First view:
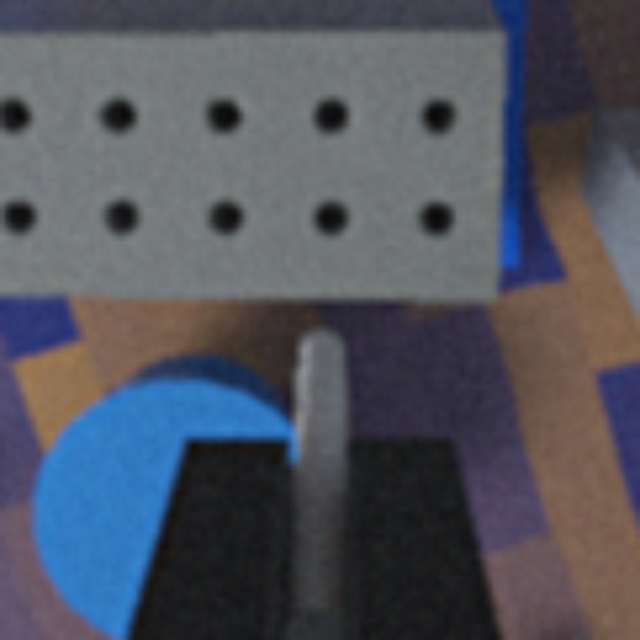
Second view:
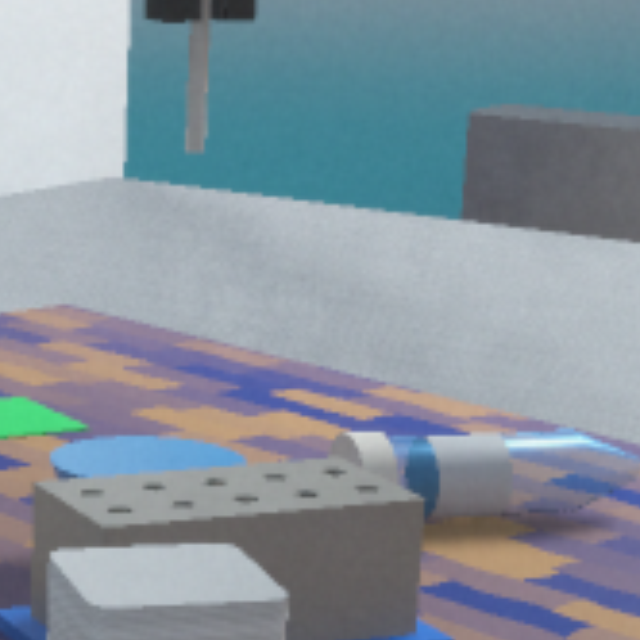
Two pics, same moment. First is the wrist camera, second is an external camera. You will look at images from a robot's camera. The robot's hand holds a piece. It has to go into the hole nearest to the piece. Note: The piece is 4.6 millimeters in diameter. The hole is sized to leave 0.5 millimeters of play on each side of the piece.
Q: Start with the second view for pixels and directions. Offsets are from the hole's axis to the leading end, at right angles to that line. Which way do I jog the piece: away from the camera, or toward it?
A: toward
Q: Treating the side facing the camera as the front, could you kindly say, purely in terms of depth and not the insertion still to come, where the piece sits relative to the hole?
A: Behind it
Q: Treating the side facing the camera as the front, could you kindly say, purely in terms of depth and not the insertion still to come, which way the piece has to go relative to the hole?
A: Toward the front
